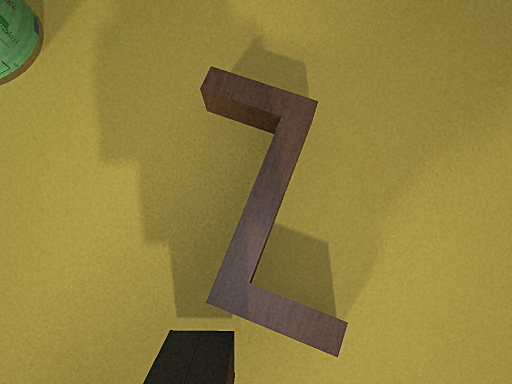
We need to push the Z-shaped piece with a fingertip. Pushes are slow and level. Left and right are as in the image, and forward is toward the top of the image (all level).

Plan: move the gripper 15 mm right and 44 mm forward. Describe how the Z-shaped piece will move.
It slides along with almost no turn.

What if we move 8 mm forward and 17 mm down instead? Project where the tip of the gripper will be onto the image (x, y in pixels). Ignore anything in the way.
(209, 328)
